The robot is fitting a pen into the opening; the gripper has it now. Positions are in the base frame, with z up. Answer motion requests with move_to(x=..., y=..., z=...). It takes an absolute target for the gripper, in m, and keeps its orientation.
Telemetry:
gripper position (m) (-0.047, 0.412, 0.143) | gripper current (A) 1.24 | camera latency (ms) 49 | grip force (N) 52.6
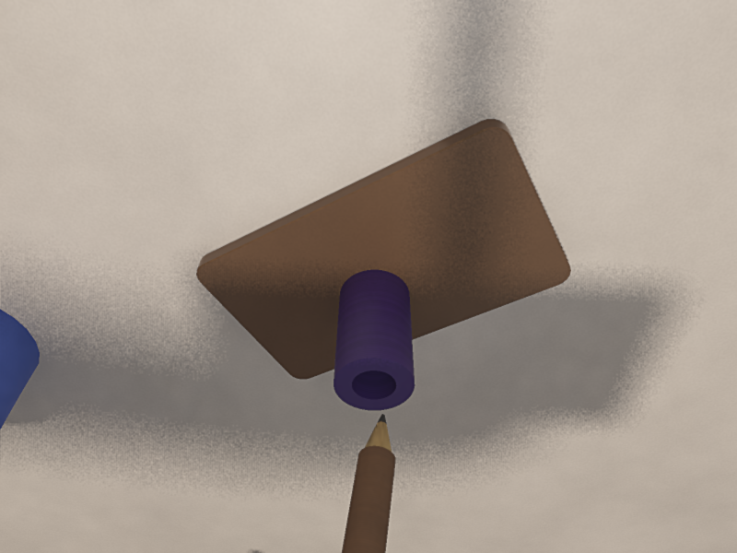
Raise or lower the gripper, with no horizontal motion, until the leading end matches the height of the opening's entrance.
move_to(x=-0.047, y=0.412, z=0.128)
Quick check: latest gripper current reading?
1.24 A
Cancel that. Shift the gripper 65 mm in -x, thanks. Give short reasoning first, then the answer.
Now at (-0.047, 0.412, 0.143)
Move by (-0.065, 0.000, 0.000)
x: -0.047 - 0.065 = -0.112
y: 0.412 + 0.000 = 0.412
z: 0.143 + 0.000 = 0.143
Answer: move_to(x=-0.112, y=0.412, z=0.143)
